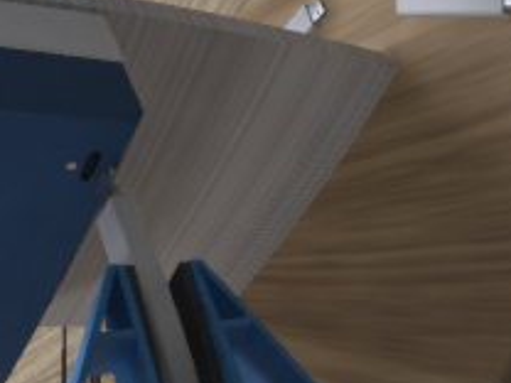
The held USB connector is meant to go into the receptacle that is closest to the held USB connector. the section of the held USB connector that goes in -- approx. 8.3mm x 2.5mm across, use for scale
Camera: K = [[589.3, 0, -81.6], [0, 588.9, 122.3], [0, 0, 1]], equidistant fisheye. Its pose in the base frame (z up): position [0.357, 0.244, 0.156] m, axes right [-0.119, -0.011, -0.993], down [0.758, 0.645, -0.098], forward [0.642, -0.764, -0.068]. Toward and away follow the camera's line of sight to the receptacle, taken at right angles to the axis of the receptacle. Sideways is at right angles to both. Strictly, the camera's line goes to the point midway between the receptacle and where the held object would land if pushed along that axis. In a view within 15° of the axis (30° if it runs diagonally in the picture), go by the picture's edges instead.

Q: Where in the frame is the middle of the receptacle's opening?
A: x=90, y=166
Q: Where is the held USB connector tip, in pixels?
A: x=104, y=179
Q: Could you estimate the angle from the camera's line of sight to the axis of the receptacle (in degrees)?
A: 47°
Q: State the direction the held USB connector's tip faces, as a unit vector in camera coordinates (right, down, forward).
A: [-0.14, -0.77, 0.62]
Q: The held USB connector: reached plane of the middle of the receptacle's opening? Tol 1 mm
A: yes
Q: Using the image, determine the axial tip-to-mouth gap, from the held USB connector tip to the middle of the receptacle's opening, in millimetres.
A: 0.9 mm
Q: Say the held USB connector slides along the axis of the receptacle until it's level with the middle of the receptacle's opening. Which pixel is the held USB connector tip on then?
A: x=103, y=175
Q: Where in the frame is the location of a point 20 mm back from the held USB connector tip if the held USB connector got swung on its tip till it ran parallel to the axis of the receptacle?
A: x=126, y=257
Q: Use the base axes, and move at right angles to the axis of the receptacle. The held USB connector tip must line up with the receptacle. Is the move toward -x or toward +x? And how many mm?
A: -x, 2.3 mm
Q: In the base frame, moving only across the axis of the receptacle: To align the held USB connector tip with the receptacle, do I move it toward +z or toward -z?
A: +z
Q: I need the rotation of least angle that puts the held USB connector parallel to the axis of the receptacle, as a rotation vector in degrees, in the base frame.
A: [10, 0, 10]
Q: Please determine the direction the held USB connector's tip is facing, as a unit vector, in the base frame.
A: [-0.17, -0.97, 0.17]
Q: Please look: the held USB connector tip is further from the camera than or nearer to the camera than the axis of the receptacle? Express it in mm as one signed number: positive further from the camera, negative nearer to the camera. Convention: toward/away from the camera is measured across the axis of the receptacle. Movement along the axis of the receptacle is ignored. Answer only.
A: 3.7
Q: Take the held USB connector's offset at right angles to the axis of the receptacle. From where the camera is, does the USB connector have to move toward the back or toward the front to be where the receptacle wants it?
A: front
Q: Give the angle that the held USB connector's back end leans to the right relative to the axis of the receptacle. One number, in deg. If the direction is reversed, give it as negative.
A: 4
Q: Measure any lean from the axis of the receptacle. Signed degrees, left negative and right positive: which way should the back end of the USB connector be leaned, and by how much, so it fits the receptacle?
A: -4°
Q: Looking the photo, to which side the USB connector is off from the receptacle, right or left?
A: Right
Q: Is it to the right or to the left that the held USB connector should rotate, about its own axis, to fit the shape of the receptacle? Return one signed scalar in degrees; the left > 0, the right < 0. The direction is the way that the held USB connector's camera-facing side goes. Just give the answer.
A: -7
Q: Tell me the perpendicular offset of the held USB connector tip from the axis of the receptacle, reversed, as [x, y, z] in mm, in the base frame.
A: [-2.3, 0.0, 3.6]
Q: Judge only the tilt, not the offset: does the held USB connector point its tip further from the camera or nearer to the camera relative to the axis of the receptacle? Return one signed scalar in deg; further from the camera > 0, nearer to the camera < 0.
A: -13
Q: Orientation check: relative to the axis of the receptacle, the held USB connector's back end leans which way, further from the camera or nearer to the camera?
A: further
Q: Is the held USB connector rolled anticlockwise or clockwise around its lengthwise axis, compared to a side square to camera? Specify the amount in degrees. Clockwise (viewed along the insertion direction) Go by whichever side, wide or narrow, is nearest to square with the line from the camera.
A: clockwise, 26°
